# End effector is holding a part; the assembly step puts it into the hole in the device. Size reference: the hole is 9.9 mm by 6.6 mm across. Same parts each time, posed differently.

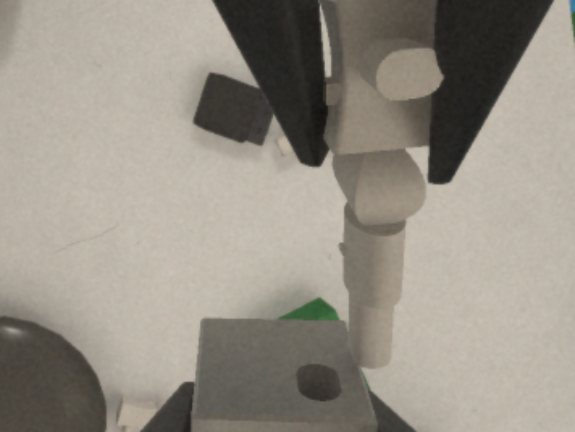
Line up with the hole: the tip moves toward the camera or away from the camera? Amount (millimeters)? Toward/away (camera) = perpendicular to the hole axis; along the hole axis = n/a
Toward, 7.9 mm
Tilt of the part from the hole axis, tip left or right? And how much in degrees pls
Right, 5°
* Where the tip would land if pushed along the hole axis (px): (368, 360)

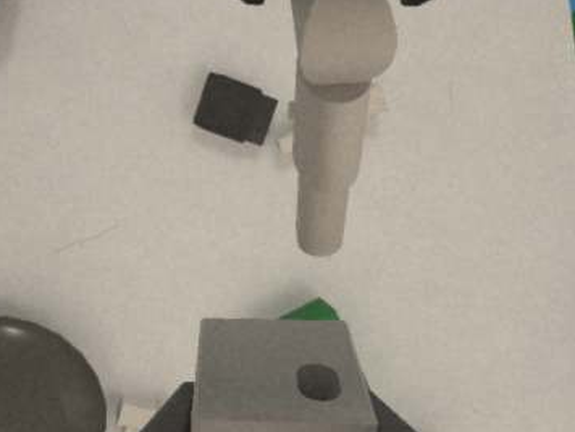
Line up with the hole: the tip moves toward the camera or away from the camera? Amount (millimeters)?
Away, 0.5 mm
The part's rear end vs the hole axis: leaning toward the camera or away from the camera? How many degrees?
Toward, 17°
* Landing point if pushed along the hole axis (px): (305, 381)

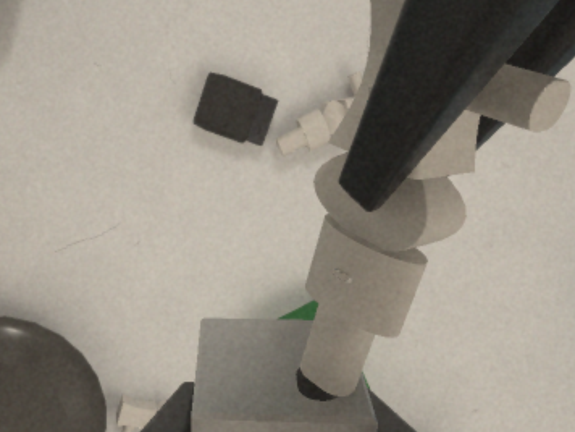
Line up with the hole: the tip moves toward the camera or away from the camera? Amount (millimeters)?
Away, 0.7 mm
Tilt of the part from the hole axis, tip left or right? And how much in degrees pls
Left, 10°
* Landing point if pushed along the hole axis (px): (326, 385)

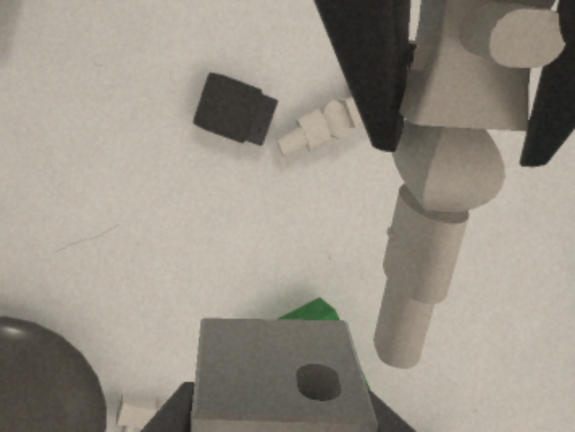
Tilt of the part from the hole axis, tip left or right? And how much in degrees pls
Left, 4°
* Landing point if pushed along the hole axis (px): (390, 381)

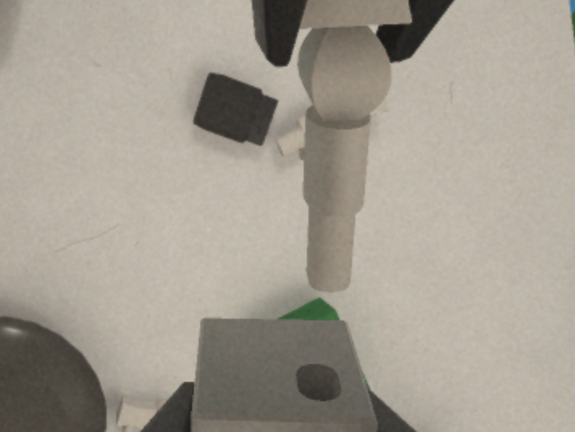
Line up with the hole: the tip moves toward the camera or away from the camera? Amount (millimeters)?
Toward, 3.9 mm
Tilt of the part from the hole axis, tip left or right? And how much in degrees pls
Right, 2°
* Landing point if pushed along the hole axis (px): (318, 367)

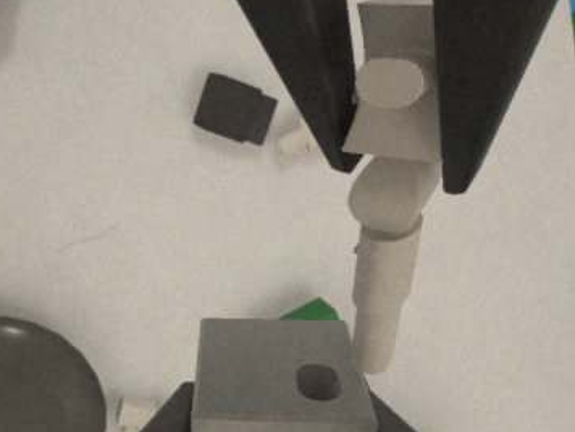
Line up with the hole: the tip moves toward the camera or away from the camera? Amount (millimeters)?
Toward, 8.2 mm
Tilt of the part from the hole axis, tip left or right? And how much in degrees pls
0°
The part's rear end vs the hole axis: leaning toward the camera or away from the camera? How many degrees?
0°
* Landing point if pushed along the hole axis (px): (371, 360)

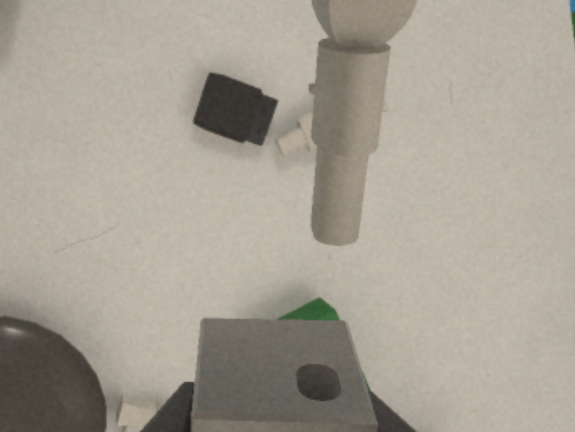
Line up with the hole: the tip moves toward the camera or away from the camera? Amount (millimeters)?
0.0 mm
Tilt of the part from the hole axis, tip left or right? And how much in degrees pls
0°
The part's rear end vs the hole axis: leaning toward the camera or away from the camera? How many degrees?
0°
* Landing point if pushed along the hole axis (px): (318, 381)

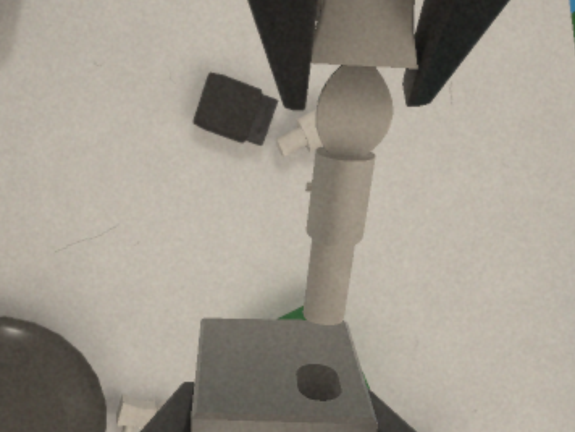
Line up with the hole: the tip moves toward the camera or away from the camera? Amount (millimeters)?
Toward, 2.7 mm
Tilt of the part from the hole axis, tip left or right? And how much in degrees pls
Left, 2°
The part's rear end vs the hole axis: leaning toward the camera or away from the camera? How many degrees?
Away, 8°
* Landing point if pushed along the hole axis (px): (317, 371)
